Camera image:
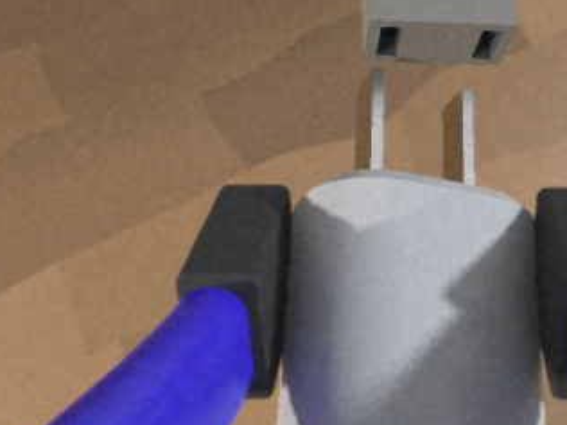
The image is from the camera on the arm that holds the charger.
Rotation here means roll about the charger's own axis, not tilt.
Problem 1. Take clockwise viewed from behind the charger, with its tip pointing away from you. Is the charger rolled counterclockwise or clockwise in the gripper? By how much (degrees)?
Clockwise, 23°
